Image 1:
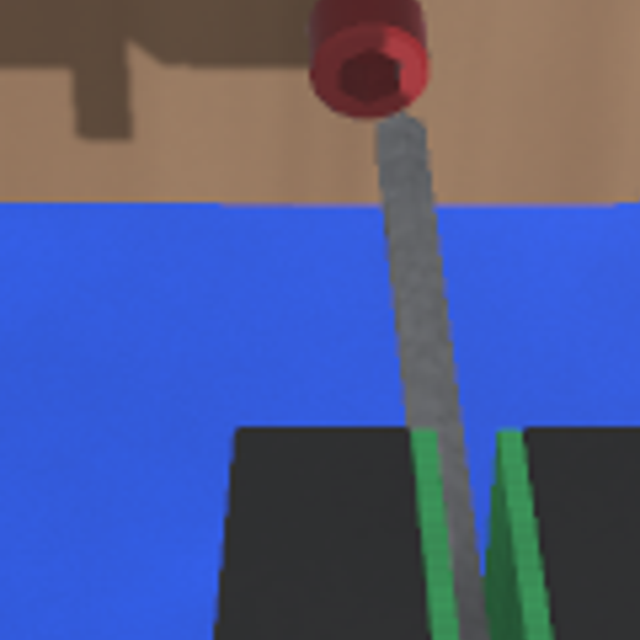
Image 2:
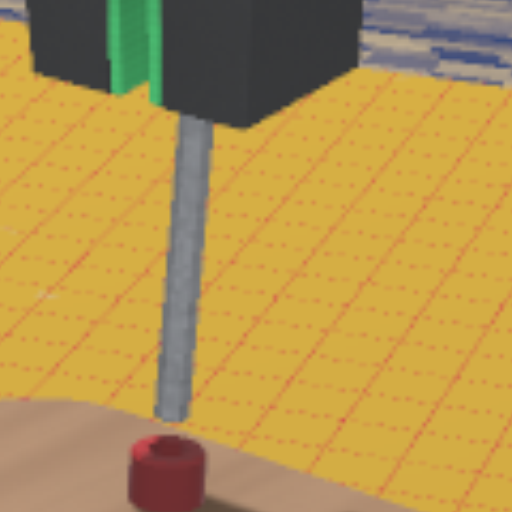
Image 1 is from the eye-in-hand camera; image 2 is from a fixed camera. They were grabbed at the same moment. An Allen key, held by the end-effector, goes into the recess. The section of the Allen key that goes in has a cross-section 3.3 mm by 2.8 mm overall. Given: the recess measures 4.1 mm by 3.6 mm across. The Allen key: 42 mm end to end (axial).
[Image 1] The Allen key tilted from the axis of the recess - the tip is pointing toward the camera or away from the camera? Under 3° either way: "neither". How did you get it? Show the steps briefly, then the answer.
If it were straight, the Allen key would be seen about 38° from end-on
It's seen about 45° from end-on
Its rear end leans 45 - 38 = 7° away from the camera, so its tip points toward the camera
Answer: Toward

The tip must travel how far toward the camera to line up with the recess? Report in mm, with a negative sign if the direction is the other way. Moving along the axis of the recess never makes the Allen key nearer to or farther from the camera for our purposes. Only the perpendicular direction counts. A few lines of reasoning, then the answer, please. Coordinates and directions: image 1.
Image 1: tip at [399, 130], recess at [370, 76]
Image 2: tip at [171, 418], recess at [168, 448]
Let g be the gap along the axis, d the offset away from image 1's camera, and s the offset to the right in image 1
s ≈ 1.5 mm
In image 1 it looks 3.2 mm out along the axis: 0.61 g + 0.79 d - 0.01 s = 3.2
In image 2 it looks 2.7 mm out along the axis: 0.92 g + 0.34 d + 0.19 s = 2.7
Solving: g = 1.6 mm, d = 2.9 mm
Answer: +2.9

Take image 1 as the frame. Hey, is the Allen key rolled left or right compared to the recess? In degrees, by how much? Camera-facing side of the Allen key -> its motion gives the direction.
Can't tell exactly from this view: somewhere between 15° left and 13° right. A closer look or another angle would help.

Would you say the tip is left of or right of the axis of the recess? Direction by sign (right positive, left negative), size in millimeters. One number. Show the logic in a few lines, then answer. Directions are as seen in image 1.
Tip at [399, 130], recess at [370, 76]
Gap along the axis ≈ 1.6 mm
Pushed straight in, it lands at [397, 113]
Its miss has a component of 24.7 px right
Scale that way ≈ 17.0 px/mm
Offset = 24.7 / 17.0 = 1.5 mm
Answer: +1.5
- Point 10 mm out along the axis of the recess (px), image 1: [378, 185]
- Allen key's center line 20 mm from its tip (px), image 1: [429, 385]
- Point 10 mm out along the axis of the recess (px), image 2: [173, 346]
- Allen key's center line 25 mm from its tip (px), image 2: [193, 152]
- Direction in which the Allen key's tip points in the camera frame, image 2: [-0.07, 0.97, 0.24]
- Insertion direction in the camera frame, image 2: [-0.03, 0.94, 0.34]
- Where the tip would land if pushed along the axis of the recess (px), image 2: [170, 434]

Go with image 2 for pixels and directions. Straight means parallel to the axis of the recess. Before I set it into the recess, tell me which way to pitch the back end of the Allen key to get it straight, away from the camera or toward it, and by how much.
Toward the camera by 6°

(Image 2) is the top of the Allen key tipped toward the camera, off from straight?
no
